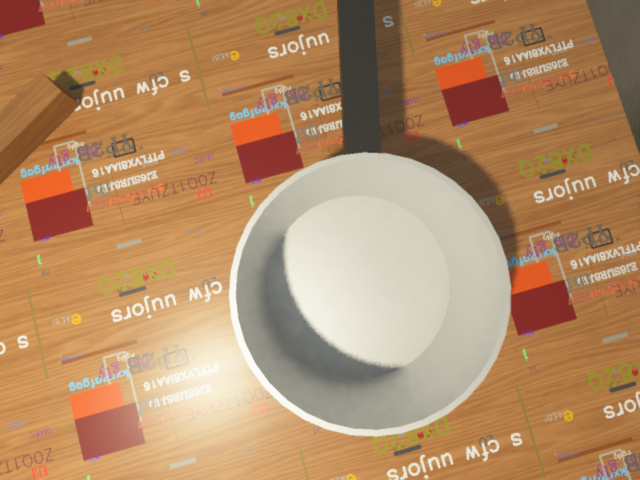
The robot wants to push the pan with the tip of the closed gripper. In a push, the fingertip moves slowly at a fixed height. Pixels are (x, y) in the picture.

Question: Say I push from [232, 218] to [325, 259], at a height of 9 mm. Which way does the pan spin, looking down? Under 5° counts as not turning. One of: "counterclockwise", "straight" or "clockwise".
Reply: straight
